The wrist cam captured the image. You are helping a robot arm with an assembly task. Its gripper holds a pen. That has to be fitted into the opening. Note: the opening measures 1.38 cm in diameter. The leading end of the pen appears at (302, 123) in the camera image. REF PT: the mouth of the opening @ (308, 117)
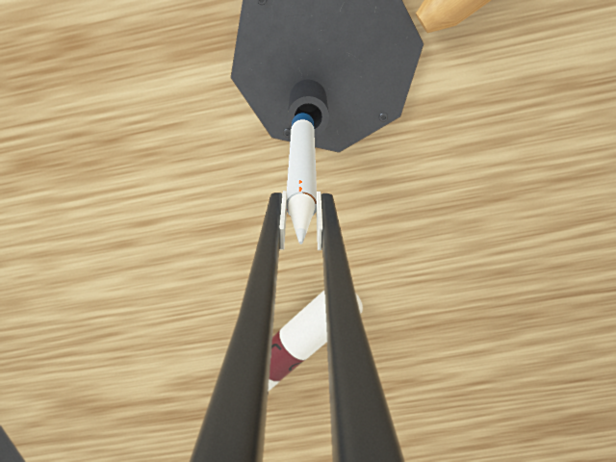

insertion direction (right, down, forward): [0.00, -0.48, 0.88]
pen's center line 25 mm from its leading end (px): (302, 142)
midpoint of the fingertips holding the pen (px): (301, 200)
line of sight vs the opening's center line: 16 degrees
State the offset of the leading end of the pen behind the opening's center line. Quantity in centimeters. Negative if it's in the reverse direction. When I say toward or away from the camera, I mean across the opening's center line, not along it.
-0.4
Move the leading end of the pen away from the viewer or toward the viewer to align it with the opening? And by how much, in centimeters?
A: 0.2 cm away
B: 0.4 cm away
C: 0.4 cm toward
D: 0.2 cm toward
B
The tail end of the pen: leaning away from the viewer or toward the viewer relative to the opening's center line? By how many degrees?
away, 1 degree
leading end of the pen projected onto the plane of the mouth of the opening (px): (303, 108)
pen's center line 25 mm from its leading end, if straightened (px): (302, 141)
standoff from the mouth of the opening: 2.4 cm
